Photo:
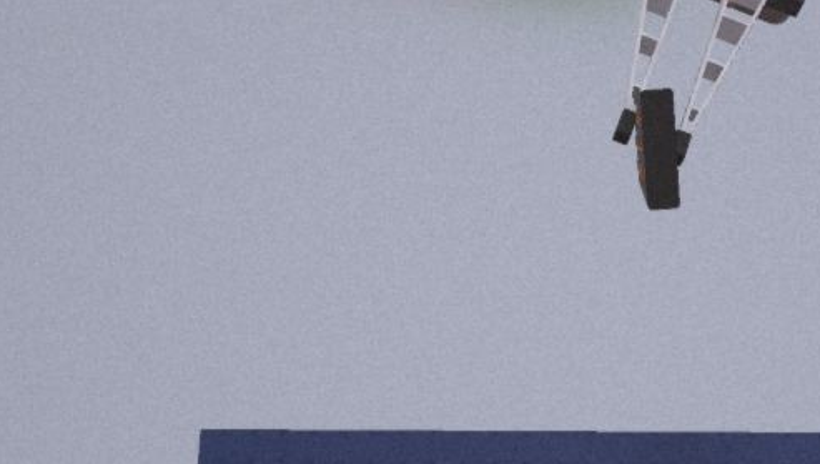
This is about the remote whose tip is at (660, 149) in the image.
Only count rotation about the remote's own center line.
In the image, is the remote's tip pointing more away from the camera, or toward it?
toward
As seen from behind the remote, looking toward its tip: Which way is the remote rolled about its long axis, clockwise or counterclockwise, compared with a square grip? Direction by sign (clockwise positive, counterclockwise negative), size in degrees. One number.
+25.4
